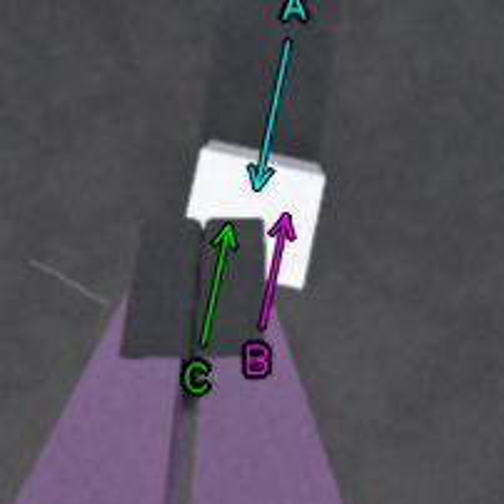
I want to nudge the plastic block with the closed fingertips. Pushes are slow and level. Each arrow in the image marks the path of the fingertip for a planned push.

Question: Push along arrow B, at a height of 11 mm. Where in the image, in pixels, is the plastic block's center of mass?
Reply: (253, 208)

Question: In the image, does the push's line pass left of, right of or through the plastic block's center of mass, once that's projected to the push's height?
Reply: Right of it

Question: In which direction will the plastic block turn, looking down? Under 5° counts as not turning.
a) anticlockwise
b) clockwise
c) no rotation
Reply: a
